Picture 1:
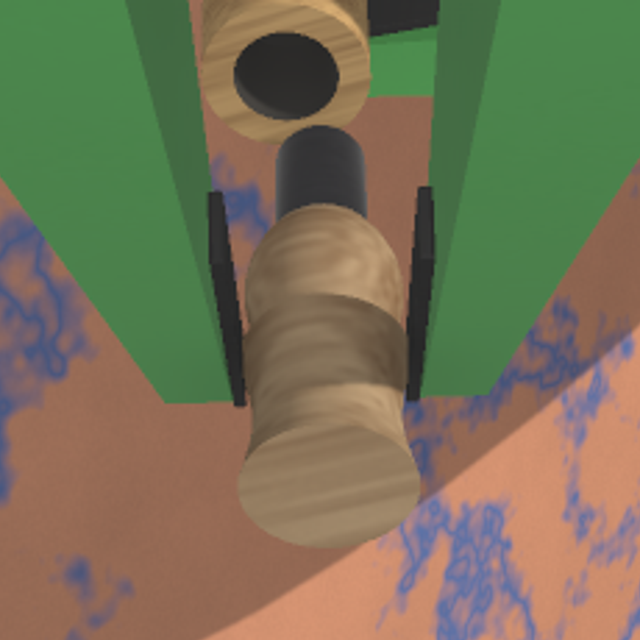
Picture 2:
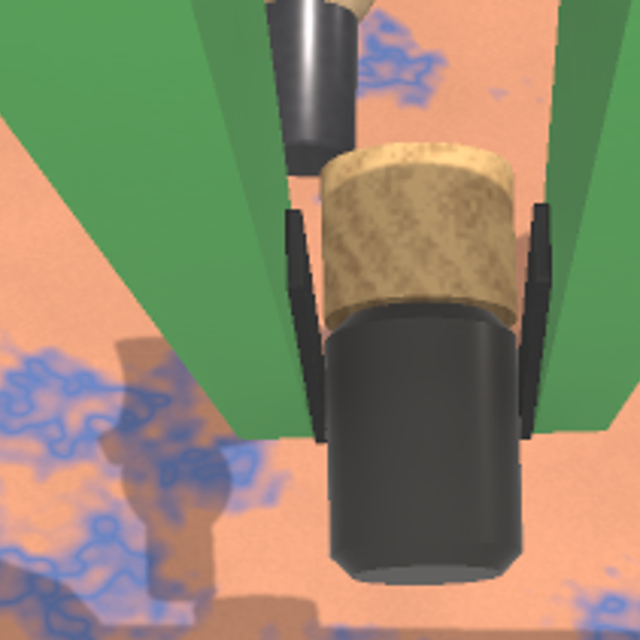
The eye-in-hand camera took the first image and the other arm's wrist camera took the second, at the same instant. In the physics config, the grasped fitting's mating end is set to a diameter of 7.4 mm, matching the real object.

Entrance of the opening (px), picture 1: (286, 77)
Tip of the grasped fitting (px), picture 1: (320, 160)
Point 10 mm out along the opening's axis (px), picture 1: (287, 163)
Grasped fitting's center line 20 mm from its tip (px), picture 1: (325, 330)
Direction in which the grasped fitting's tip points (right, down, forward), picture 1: [-0.04, -0.83, 0.56]
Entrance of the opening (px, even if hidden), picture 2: (416, 175)
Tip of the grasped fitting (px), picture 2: (303, 161)
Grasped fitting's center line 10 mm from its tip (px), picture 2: (305, 17)
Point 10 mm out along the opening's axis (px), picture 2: (413, 32)
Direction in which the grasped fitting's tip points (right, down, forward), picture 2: [-0.01, 1.00, 0.00]
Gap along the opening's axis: 1.0 mm
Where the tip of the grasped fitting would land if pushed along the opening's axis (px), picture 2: (303, 176)
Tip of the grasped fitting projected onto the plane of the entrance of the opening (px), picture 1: (320, 152)
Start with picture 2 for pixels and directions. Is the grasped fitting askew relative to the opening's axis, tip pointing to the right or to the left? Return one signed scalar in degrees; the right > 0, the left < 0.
-2
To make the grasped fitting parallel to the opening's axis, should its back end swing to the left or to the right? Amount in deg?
2° left
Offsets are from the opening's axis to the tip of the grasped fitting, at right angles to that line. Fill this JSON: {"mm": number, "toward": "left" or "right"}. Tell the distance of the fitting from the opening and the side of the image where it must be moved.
{"mm": 7.9, "toward": "right"}
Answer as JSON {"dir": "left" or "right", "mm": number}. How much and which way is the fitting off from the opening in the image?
{"dir": "left", "mm": 7.9}
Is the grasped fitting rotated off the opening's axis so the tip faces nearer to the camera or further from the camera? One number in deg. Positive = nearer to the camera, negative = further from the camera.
-1
